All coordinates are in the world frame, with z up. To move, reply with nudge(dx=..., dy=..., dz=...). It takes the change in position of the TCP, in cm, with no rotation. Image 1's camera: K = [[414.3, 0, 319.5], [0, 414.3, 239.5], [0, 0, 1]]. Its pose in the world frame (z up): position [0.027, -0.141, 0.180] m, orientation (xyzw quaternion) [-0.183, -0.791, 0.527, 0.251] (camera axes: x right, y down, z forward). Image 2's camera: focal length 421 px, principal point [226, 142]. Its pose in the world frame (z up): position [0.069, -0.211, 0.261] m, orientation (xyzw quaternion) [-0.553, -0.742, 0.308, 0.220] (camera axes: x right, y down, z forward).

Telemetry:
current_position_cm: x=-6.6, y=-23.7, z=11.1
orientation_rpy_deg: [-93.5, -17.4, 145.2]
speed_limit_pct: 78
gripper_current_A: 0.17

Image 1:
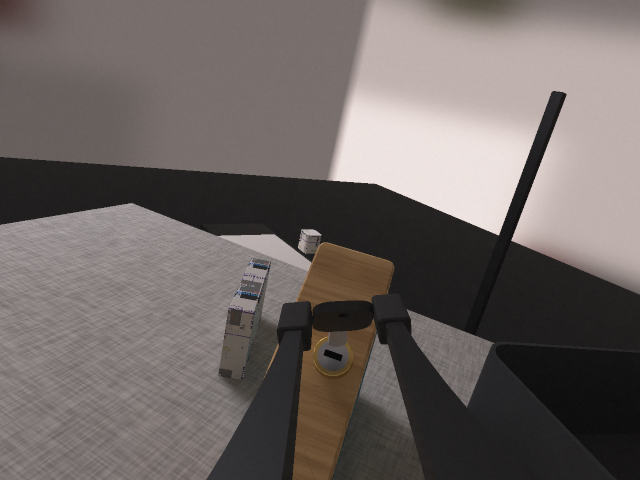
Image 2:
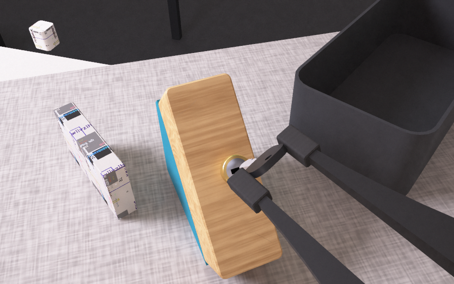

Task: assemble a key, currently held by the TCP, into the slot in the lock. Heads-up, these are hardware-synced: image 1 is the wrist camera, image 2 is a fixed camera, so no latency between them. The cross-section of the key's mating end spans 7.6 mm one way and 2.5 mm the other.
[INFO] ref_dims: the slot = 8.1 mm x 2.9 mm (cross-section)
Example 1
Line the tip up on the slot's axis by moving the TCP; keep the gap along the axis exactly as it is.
nudge(dx=0.2, dy=0.0, dz=-0.2)

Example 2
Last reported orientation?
[-93.5, -17.4, 145.2]
